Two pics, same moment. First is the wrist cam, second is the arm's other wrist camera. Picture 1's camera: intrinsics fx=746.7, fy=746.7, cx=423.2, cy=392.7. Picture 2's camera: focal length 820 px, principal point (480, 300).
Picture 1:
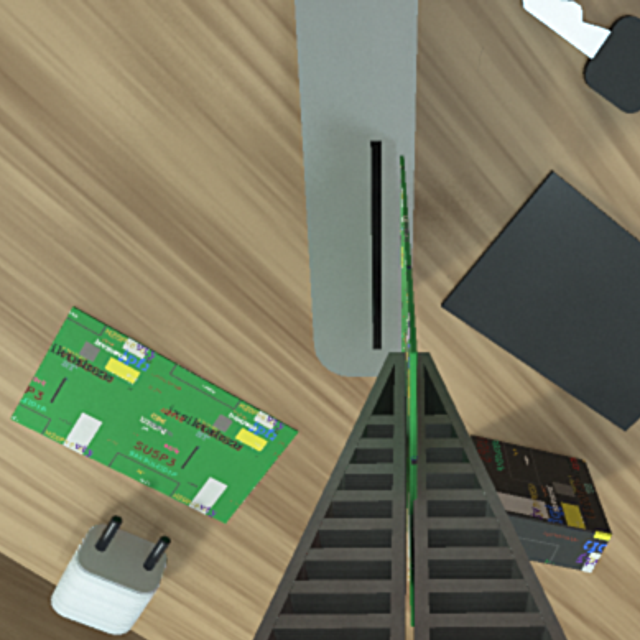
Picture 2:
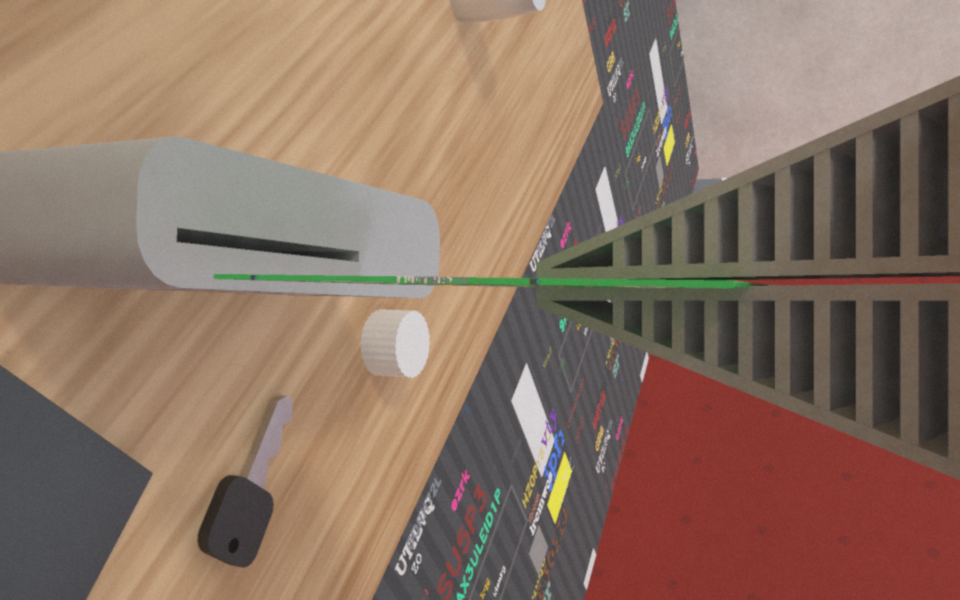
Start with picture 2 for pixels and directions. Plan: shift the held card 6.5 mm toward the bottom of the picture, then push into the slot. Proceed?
Not yet. That move goes the wrong way. Swing the held card's tail end 2 degrees away from the viewer, pivoting on its tip. Move the held card 6.5 mm toward the top of the picture. Then guide it straight in.
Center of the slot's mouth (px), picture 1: (376, 253)
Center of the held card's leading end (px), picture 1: (402, 266)
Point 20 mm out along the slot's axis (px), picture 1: (375, 285)
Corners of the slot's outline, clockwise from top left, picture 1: (370, 140), (381, 141), (381, 349), (372, 349)
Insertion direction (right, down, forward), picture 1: [-0.04, -0.53, 0.85]
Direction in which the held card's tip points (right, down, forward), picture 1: [-0.04, -0.56, 0.83]
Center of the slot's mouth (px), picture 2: (281, 247)
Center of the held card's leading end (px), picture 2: (315, 279)
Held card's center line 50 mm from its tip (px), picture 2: (547, 283)
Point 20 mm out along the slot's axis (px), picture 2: (364, 246)
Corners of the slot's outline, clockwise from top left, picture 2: (176, 227), (359, 251), (358, 262), (176, 242)
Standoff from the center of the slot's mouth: 8.6 mm
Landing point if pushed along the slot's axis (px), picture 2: (280, 279)
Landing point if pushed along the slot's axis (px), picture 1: (402, 253)
